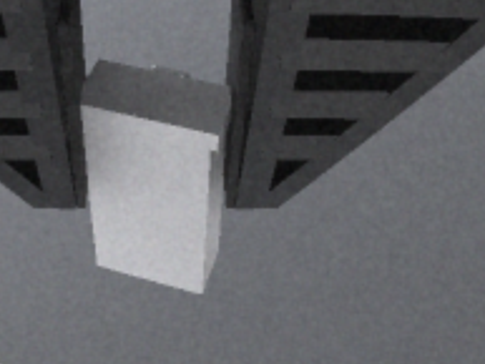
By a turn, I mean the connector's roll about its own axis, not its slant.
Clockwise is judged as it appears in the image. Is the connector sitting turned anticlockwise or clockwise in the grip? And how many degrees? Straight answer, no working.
clockwise, 19 degrees
